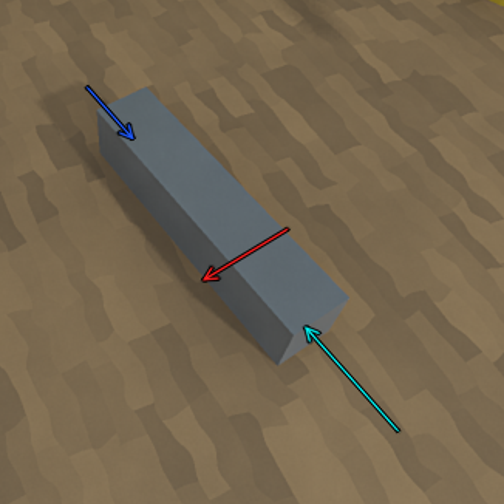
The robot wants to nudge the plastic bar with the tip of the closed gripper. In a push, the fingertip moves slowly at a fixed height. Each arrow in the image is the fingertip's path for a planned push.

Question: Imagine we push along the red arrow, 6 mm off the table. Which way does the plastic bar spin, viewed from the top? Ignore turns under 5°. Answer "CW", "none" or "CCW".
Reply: CW
